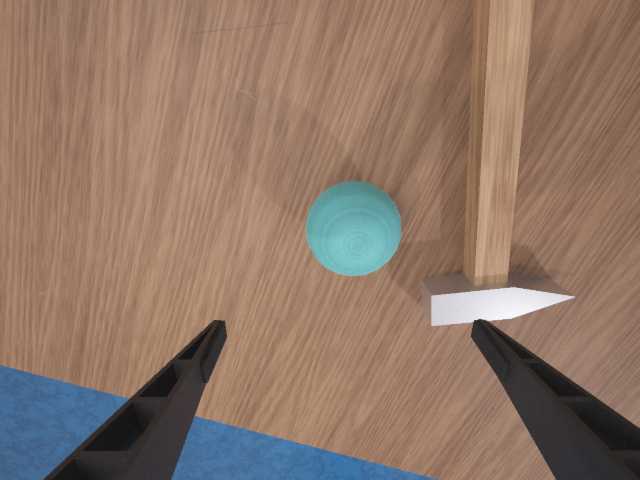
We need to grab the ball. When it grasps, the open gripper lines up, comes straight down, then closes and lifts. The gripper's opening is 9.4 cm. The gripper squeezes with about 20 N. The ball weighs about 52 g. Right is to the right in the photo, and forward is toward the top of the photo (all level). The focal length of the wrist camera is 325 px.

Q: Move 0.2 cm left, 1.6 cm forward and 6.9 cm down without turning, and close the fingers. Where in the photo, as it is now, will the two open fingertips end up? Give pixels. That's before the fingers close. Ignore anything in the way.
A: (252, 229) and (419, 228)

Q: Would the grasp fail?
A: No
